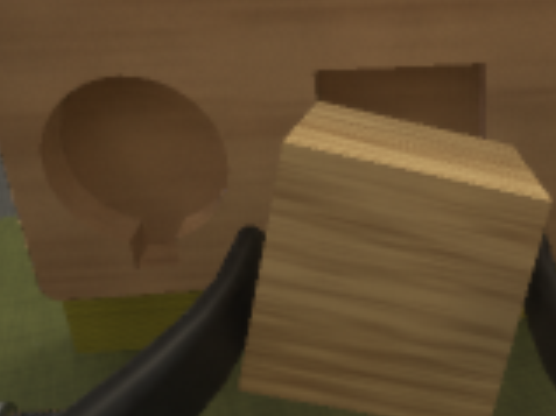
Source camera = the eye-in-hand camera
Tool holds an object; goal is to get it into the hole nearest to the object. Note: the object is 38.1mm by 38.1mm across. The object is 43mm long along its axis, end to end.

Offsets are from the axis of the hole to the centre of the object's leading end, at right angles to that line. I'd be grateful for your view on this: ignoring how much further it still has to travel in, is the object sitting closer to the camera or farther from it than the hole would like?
farther

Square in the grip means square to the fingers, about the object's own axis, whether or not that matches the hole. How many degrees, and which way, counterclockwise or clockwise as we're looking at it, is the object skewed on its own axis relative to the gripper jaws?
15 degrees clockwise

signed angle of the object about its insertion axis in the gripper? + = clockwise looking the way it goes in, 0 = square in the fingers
+15°

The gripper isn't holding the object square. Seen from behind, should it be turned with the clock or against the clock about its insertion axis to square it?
It should be turned against the clock.

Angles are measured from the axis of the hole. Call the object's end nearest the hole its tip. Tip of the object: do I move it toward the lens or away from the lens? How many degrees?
Toward the lens, 9°

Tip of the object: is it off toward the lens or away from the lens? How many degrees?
Away from the lens, 9°

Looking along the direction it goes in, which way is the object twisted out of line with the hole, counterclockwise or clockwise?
It's twisted 15° clockwise out of line.

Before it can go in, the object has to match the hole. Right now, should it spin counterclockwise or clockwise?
counterclockwise

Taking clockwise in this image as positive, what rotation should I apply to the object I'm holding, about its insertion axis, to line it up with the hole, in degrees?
-15°

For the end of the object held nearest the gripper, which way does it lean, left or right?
left

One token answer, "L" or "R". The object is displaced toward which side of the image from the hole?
L
